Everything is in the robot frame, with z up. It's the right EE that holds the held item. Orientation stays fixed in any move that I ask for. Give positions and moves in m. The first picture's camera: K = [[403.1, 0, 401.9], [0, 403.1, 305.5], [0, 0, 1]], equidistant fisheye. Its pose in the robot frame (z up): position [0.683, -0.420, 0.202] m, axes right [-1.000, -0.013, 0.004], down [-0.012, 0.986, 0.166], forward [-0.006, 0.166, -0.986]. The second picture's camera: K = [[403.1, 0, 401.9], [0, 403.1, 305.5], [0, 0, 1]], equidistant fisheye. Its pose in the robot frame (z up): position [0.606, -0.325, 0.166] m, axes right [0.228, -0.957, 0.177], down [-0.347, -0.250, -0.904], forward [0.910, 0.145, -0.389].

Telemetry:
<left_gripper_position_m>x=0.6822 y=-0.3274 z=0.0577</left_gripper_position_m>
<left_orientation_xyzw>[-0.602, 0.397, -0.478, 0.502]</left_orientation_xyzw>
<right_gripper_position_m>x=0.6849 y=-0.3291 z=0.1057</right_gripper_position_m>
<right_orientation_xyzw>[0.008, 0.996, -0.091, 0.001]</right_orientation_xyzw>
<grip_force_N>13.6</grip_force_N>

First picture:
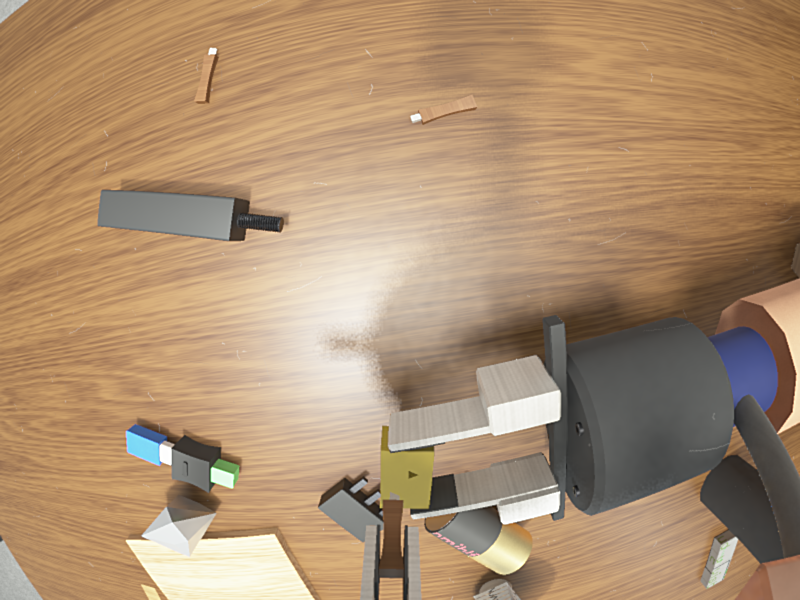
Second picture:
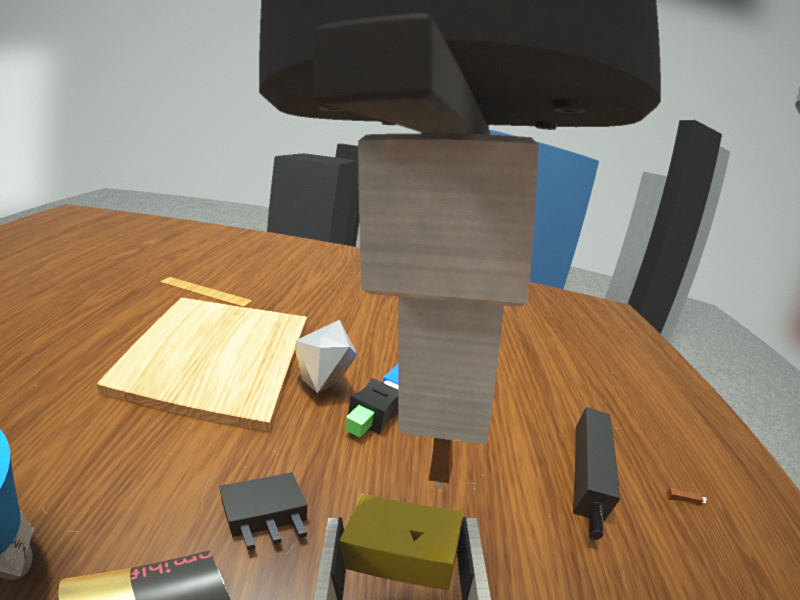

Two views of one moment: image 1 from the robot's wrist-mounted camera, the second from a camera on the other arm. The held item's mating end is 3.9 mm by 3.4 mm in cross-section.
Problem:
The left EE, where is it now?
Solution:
x=0.6822 y=-0.3274 z=0.0577
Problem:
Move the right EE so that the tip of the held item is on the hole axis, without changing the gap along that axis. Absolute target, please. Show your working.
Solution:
Now at x=0.6849 y=-0.3291 z=0.1057
Move by x=-0.0071 y=0.0048 z=-0.0009
x: 0.6849 - 0.0071 = 0.6778
y: -0.3291 + 0.0048 = -0.3243
z: 0.1057 - 0.0009 = 0.1048
=> x=0.6778 y=-0.3243 z=0.1048
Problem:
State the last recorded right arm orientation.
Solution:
[0.008, 0.996, -0.091, 0.001]
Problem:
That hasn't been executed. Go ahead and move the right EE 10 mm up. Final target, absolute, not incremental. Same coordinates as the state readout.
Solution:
x=0.6849 y=-0.3291 z=0.1157
